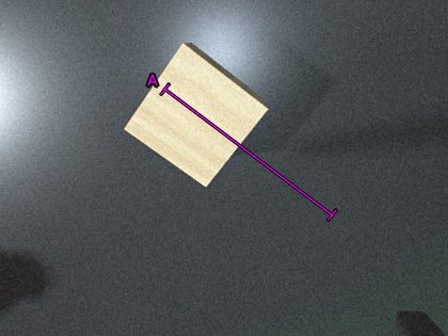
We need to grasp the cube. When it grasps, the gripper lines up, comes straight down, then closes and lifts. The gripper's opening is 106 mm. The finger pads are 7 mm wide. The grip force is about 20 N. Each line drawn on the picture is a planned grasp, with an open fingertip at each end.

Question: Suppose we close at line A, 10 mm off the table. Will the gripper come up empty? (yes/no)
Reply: yes
